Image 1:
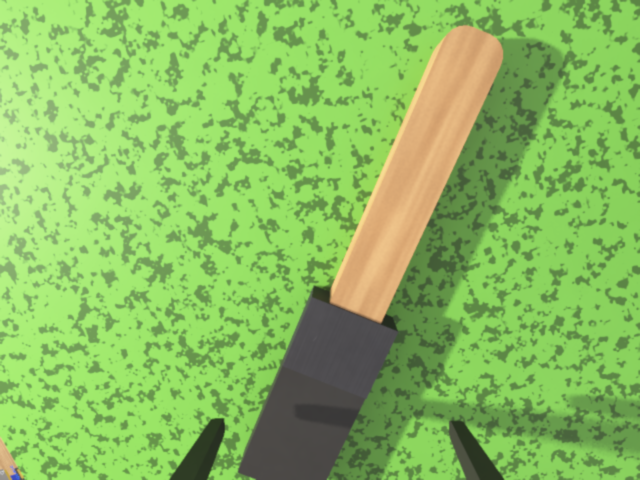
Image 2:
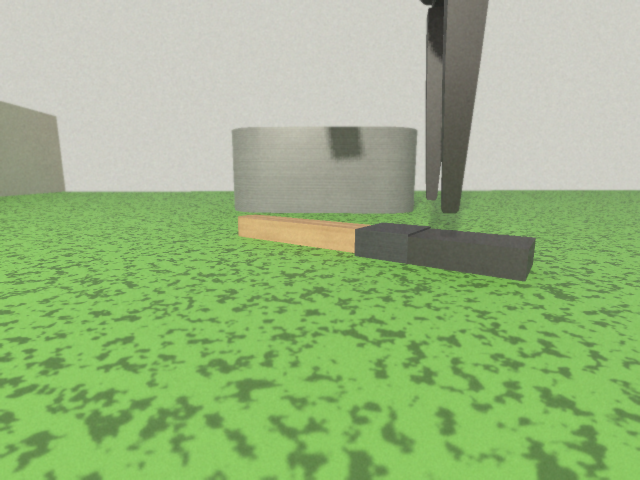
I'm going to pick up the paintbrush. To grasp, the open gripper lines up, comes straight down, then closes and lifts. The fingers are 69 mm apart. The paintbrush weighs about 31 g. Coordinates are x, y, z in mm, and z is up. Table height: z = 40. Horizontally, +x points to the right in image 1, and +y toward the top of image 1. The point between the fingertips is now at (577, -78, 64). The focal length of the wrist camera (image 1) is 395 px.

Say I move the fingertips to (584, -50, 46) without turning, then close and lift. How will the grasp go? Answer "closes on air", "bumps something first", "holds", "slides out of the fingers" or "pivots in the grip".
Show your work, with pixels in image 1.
Open fingertips: (254, 318) and (457, 318)
Their height above the table: 6 mm
Way in: clear.
The fingers overlap it by 7 mm from their tips.
Width at the pads: 33 mm
Once gripped, the pads press on it about 10° from head-on.
Weight: about 31 g
Center of mass: (356, 303), 6 mm horizontally from the middle of where it's gripped
The pads can hold that.
Answer: holds

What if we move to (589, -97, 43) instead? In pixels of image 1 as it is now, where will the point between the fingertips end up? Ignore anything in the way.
(365, 435)
